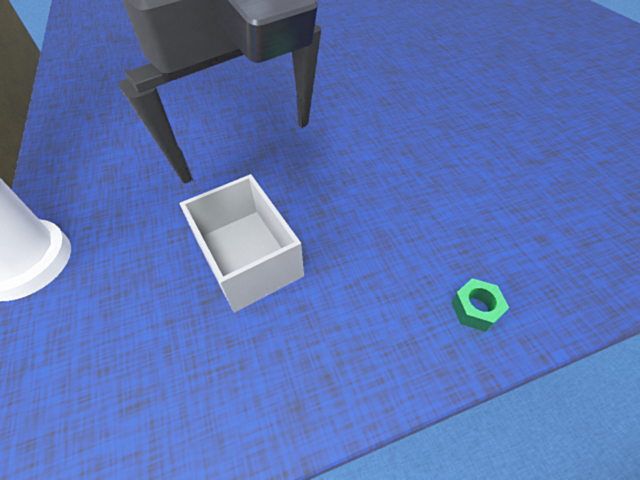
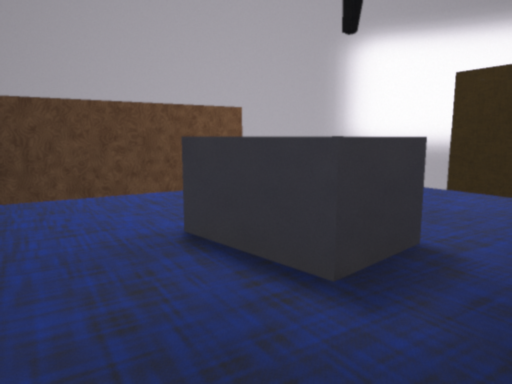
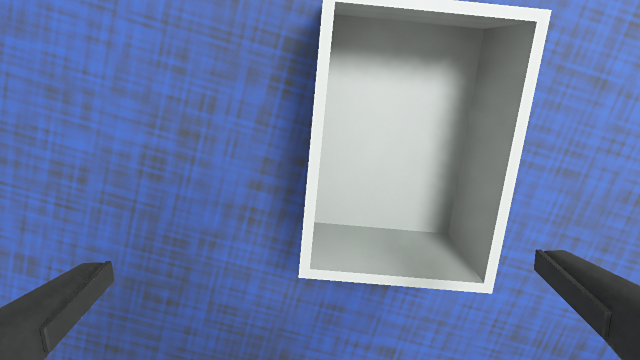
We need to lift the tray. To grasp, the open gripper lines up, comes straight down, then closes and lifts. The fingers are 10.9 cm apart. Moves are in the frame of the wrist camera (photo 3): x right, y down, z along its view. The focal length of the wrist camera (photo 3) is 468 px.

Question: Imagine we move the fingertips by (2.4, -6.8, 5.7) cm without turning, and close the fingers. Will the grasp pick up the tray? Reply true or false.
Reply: true

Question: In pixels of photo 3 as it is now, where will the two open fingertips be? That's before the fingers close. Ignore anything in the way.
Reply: (241, 63) and (528, 55)
